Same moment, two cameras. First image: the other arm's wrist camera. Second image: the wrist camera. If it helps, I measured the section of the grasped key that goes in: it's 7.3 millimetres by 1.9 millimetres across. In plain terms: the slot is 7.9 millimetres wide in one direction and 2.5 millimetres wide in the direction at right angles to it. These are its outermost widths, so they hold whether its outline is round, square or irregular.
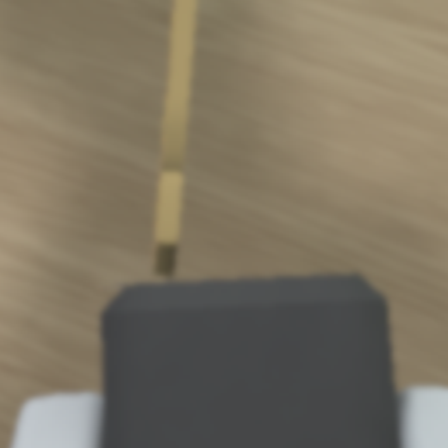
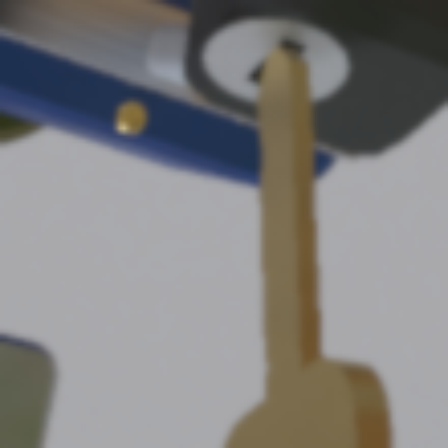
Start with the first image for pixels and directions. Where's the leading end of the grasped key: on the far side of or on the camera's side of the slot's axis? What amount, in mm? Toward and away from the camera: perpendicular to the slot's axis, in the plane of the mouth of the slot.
Far side, 2.6 mm
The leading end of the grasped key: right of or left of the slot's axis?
Left
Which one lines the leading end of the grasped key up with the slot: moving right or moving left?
Right
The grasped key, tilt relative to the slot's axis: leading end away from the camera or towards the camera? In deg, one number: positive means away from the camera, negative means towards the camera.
1
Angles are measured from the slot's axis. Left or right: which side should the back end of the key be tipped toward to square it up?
Left
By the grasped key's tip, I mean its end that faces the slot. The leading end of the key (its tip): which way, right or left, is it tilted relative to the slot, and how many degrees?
Left, 7°
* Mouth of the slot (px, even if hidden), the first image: (171, 284)
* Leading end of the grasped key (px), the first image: (163, 276)
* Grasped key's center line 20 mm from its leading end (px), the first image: (179, 64)
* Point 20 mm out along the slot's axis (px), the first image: (161, 67)
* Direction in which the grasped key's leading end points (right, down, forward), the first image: [-0.08, 0.97, -0.25]
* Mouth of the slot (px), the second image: (275, 63)
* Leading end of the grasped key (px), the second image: (281, 53)
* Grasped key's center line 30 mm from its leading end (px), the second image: (291, 371)
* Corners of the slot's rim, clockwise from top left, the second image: (283, 37), (308, 46), (268, 87), (244, 79)
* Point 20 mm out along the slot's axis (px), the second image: (257, 254)
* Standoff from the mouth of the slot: 0.8 mm
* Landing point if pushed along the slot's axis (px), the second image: (281, 46)
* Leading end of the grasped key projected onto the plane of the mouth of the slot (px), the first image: (163, 285)
